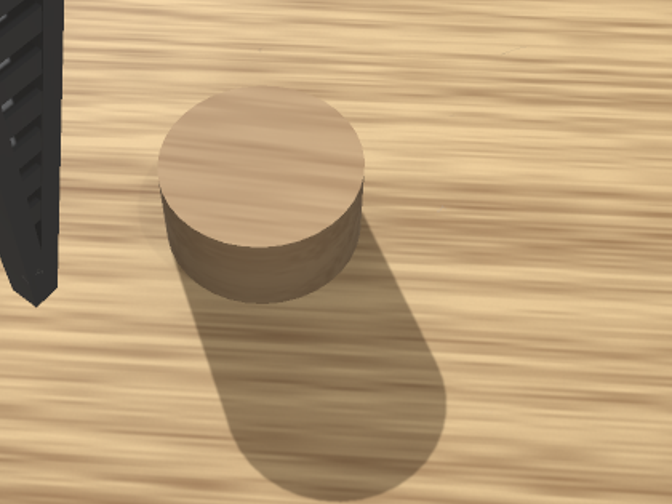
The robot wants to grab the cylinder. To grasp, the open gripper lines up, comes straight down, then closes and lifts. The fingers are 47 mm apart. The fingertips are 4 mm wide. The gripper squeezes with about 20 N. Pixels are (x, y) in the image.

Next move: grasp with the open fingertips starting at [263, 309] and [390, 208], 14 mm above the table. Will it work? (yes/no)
no
